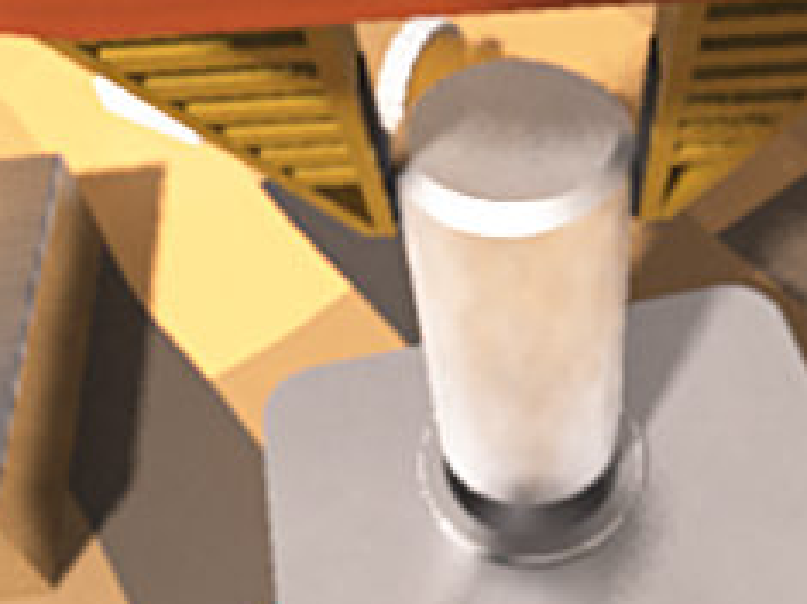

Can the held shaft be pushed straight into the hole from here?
Yes. It's lined up and straight, so guide it straight in.
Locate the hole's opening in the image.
[531, 455]
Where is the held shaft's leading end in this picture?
[529, 430]
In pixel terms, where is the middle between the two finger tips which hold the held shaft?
[516, 209]
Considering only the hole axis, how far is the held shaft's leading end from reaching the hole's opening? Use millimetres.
7.9 mm
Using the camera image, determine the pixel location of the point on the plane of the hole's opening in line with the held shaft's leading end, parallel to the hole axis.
[530, 455]
